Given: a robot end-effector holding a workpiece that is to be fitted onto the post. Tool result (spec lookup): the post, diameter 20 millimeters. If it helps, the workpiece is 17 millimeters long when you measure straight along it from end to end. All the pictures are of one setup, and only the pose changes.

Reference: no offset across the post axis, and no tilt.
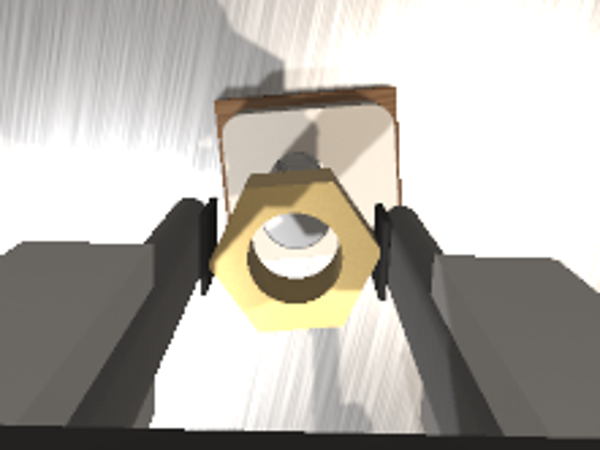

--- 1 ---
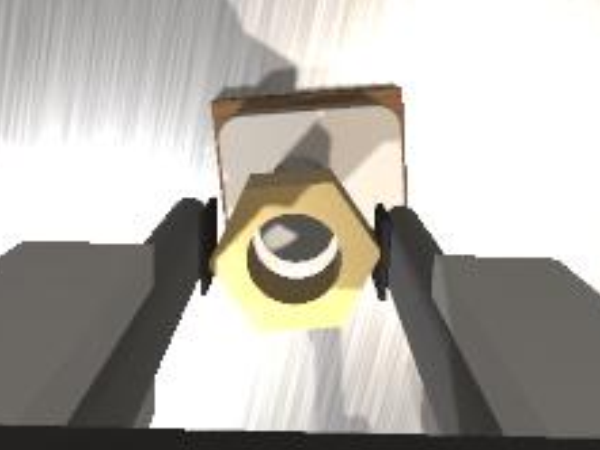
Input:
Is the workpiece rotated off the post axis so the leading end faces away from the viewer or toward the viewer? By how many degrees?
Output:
0°
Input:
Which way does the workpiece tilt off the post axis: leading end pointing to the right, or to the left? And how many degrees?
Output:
right, 1°
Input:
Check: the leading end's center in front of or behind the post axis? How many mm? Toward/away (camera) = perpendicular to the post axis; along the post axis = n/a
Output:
in front, 0.1 mm
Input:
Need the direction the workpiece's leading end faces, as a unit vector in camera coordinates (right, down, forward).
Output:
[-0.02, -0.24, 0.97]
